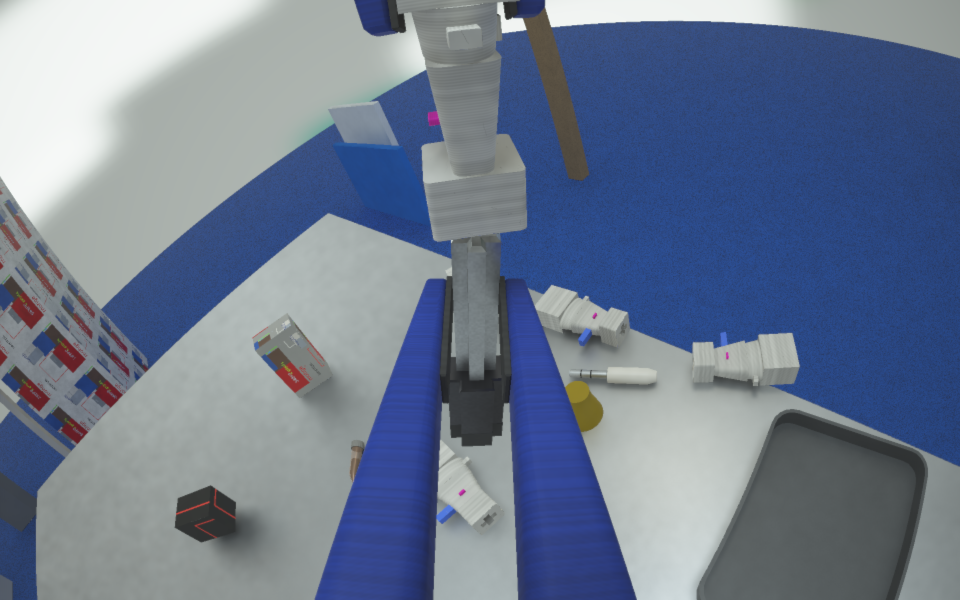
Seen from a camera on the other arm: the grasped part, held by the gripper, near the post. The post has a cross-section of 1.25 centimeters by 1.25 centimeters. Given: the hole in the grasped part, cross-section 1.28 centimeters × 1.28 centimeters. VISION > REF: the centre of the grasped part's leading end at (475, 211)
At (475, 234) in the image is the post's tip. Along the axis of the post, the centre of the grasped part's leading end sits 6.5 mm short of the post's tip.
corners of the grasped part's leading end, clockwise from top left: (430, 196), (511, 185), (528, 230), (433, 243)
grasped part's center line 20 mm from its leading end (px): (467, 135)
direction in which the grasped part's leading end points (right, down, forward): [0.09, 0.73, 0.67]
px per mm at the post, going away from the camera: 2.2
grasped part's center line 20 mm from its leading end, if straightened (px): (475, 134)
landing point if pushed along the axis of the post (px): (475, 233)

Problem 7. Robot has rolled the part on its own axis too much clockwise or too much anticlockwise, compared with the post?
anticlockwise

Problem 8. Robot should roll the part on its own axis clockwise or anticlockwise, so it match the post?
clockwise

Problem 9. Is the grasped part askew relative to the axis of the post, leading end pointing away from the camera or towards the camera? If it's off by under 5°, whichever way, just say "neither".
neither

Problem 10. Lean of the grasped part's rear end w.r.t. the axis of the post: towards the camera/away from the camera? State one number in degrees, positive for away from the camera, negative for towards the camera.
-0.7

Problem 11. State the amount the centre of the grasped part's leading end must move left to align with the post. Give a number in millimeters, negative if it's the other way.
0.0

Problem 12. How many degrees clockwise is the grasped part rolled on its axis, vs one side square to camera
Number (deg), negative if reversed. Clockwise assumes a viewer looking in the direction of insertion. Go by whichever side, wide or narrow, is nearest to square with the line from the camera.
-3.8
